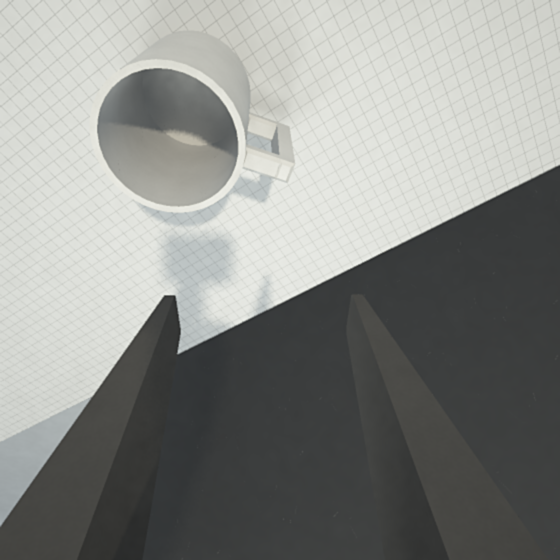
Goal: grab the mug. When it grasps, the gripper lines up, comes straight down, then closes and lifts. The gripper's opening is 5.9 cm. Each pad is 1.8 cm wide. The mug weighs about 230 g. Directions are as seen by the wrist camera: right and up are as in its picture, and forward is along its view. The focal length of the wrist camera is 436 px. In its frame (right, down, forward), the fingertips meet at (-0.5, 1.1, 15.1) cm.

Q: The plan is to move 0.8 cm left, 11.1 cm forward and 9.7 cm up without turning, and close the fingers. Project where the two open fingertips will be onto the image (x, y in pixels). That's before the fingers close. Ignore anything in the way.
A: (209, 136) and (307, 137)

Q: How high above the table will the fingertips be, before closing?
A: 5.3 cm

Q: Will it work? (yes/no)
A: yes
